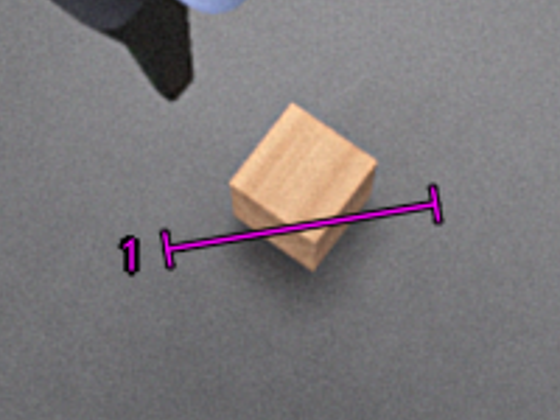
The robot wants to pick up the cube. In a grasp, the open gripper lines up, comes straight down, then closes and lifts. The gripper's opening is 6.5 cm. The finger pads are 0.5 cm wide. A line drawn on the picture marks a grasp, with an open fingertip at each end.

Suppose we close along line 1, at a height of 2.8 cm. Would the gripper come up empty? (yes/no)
yes
